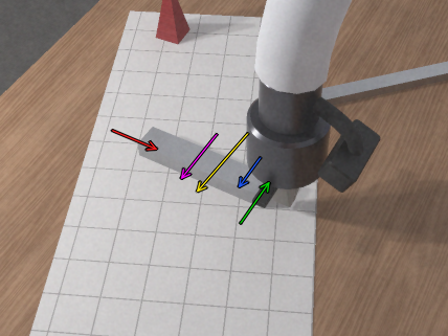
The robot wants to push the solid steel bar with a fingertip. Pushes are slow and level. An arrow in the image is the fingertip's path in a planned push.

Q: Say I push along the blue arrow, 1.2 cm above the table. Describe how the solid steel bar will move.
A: It slides, and turns clockwise by about 20° (seen from above).
